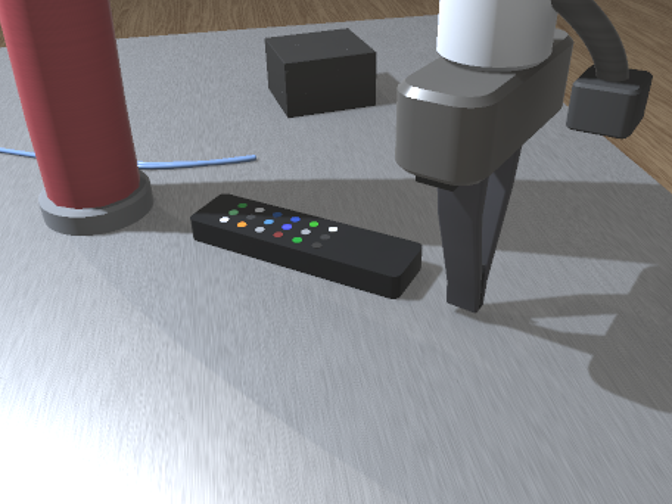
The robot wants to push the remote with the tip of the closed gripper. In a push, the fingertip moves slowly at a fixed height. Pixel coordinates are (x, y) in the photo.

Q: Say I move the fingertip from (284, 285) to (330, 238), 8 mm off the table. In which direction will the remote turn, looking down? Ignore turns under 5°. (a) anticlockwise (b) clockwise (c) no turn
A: a
